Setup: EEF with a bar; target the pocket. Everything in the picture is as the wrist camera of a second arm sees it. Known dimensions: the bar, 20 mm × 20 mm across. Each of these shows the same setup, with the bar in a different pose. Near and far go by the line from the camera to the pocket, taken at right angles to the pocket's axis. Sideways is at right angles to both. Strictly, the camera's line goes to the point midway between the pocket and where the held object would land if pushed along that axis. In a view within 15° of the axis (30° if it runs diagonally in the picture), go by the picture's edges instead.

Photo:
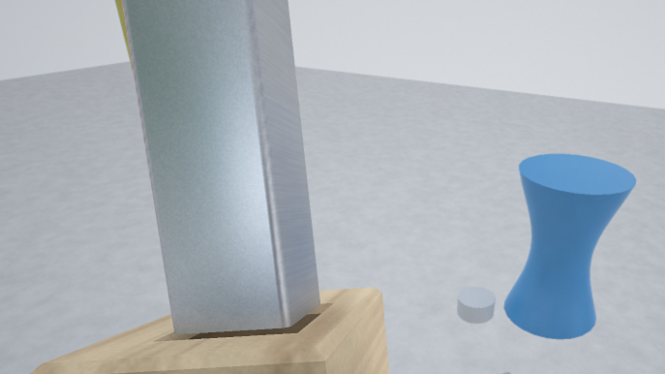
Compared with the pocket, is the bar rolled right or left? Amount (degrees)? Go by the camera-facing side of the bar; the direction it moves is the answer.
0 degrees
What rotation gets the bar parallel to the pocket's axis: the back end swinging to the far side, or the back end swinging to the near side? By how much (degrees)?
0 degrees
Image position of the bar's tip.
(254, 317)
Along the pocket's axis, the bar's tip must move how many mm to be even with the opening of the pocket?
0.5 mm

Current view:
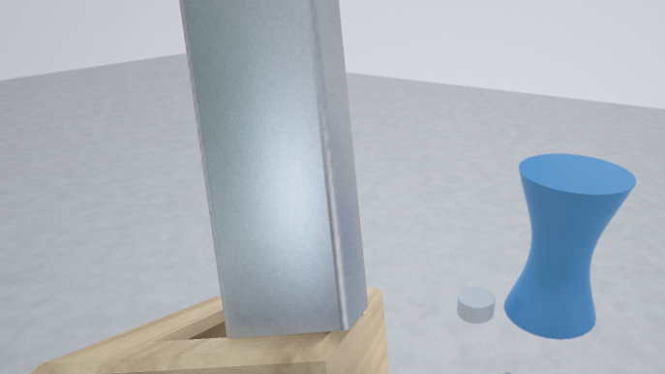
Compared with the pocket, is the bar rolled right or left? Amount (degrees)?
1 degree right
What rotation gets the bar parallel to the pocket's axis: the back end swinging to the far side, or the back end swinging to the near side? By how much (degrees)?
1 degree to the near side
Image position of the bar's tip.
(305, 320)
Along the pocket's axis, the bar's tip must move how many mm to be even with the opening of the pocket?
0.3 mm

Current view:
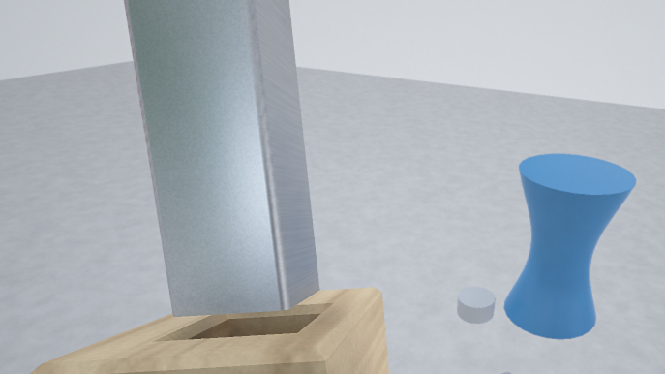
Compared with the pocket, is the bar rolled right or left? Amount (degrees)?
0 degrees
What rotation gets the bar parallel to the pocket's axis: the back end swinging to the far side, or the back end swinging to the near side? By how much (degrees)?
0 degrees
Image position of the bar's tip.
(253, 301)
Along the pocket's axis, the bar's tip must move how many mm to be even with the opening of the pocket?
3.5 mm

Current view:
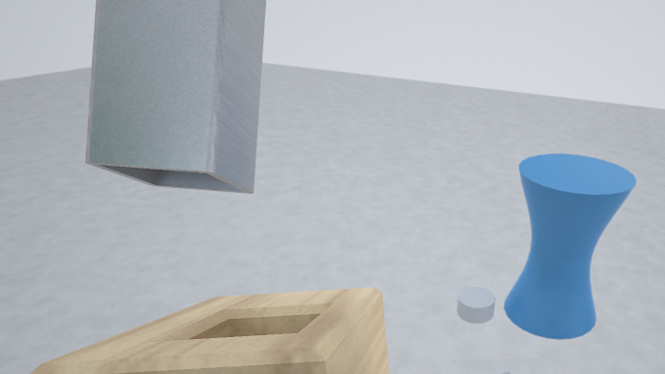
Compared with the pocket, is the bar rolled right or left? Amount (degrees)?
4 degrees right
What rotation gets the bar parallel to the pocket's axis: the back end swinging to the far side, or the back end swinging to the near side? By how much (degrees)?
5 degrees to the near side
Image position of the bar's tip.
(179, 179)
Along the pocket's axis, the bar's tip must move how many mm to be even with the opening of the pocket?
26.5 mm

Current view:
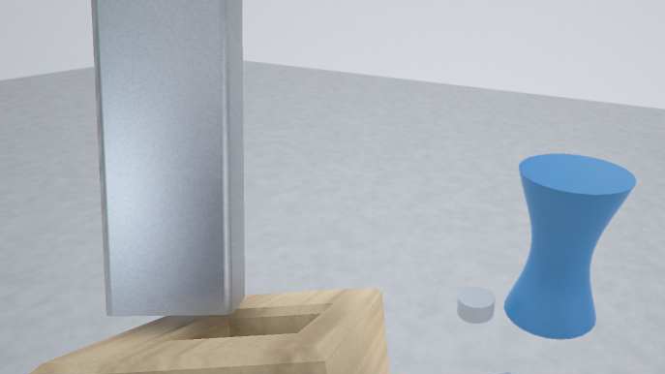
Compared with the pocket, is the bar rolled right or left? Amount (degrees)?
17 degrees right
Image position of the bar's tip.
(184, 304)
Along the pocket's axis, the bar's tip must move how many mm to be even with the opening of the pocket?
2.9 mm

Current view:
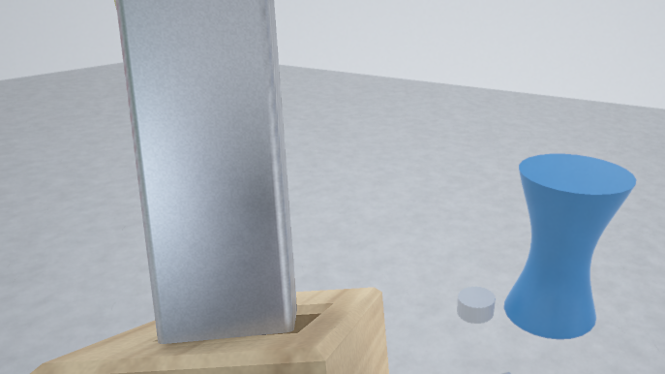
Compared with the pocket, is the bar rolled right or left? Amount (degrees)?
16 degrees right
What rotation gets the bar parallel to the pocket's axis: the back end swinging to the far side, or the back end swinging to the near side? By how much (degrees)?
1 degree to the far side
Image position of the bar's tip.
(236, 323)
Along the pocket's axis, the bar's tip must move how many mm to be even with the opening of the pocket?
0.6 mm
